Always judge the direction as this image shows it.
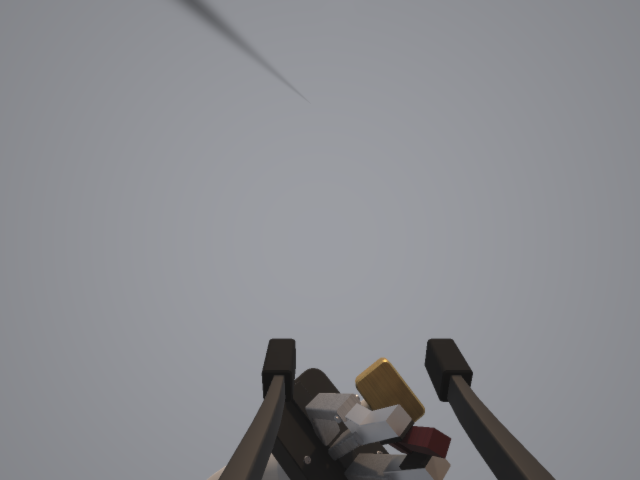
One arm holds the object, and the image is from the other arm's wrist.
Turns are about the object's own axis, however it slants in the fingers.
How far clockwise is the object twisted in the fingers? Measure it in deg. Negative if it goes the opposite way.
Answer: -19
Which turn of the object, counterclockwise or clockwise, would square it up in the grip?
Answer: Clockwise
